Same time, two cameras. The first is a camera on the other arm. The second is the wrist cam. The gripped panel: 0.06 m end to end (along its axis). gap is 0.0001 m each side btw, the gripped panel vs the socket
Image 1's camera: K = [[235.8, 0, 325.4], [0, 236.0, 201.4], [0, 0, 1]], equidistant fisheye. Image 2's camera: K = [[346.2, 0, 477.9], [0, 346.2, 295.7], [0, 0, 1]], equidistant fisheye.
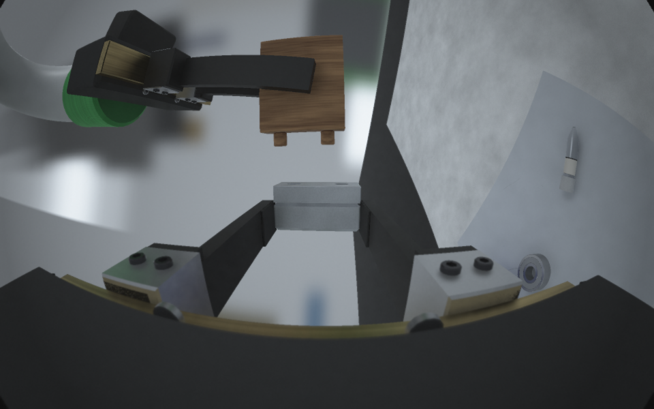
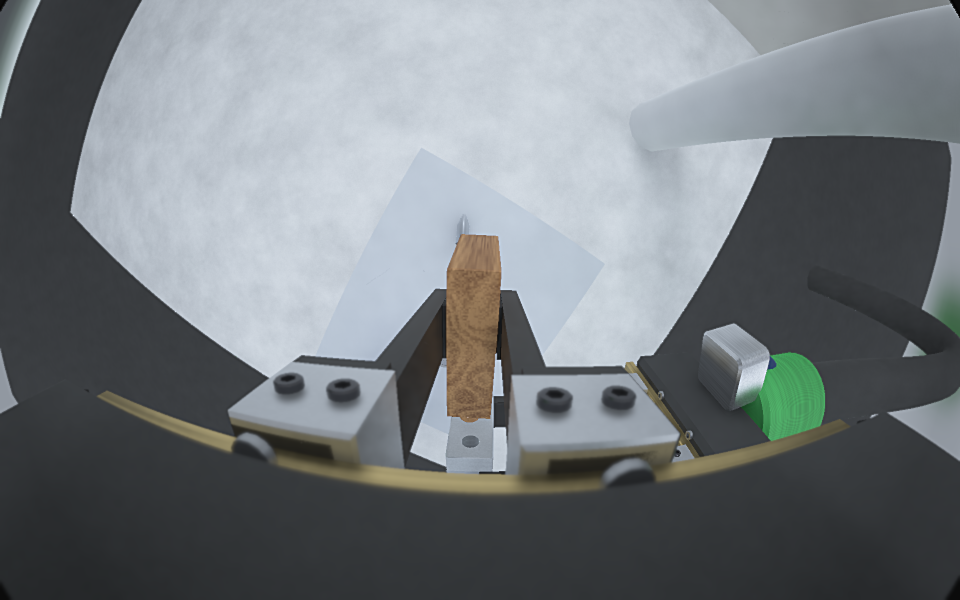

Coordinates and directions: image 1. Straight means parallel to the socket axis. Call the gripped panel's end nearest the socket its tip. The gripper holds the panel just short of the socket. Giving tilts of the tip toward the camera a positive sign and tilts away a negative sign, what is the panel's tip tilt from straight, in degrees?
-2°
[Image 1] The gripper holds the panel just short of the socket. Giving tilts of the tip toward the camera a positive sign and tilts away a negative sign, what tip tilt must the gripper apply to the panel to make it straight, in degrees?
+2°
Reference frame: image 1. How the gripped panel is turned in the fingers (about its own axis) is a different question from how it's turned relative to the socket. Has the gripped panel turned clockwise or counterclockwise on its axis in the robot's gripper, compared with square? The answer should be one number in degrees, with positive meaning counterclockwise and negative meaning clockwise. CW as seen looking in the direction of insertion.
0
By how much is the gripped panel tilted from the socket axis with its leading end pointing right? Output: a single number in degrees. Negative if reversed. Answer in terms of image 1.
1
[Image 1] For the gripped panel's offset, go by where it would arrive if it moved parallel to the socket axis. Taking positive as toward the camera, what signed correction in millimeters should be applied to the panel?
+0.7 mm
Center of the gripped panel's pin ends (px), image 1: [303, 145]
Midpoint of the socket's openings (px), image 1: [317, 183]
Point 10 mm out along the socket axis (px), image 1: [317, 165]
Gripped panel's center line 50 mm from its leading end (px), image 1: [302, 57]
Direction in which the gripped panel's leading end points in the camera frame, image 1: [0.02, 0.97, 0.23]
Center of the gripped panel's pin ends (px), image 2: [471, 395]
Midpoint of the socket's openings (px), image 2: [471, 421]
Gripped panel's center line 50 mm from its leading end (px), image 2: [476, 277]
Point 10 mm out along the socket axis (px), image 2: [471, 404]
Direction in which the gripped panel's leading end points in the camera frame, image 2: [-0.04, 0.92, 0.38]
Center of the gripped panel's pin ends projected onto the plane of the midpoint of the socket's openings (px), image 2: [471, 432]
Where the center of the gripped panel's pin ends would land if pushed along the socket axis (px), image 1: [304, 183]
